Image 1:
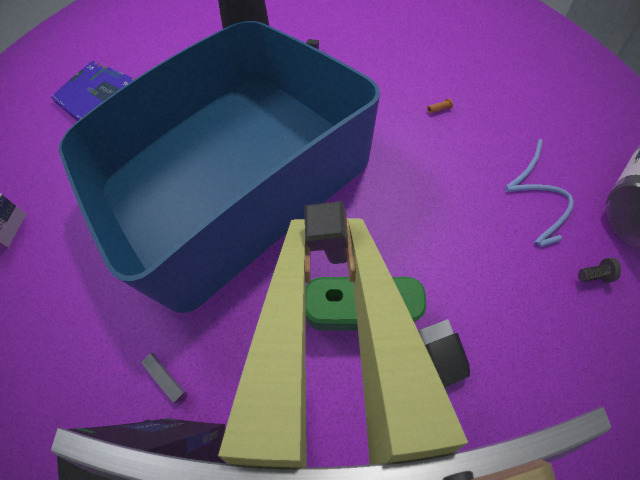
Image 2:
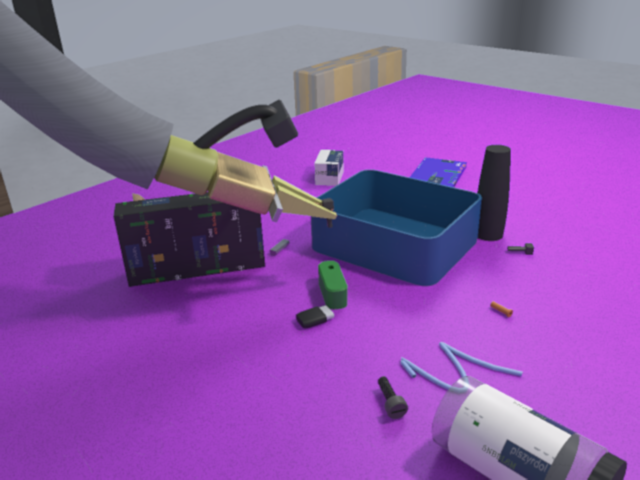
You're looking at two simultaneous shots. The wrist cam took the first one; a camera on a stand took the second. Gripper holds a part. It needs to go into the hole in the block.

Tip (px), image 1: [338, 256]
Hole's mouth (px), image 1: [334, 295]
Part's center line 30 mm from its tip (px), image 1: [324, 220]
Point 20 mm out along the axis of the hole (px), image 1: [335, 283]
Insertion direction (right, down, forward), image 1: [0.01, 0.42, 0.91]
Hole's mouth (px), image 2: [331, 267]
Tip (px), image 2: [329, 226]
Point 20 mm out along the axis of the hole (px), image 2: [330, 251]
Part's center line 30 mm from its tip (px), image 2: [327, 200]
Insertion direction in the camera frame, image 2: [0.03, 0.88, 0.48]
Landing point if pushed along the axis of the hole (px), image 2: [331, 267]
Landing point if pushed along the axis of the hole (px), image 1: [334, 295]
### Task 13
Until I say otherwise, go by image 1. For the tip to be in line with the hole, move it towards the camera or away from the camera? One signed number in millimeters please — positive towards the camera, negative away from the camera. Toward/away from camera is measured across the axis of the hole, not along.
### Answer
0.0
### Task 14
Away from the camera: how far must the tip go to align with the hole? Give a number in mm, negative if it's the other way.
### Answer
0.0
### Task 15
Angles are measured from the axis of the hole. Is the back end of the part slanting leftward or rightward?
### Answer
It slants leftward.
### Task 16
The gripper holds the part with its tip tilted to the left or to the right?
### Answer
The tip is tilted to the right.
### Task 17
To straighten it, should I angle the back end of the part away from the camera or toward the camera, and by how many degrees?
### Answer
Away from the camera, 3 degrees
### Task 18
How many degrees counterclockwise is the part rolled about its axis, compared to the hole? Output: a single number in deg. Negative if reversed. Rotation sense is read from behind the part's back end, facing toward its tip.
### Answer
+2
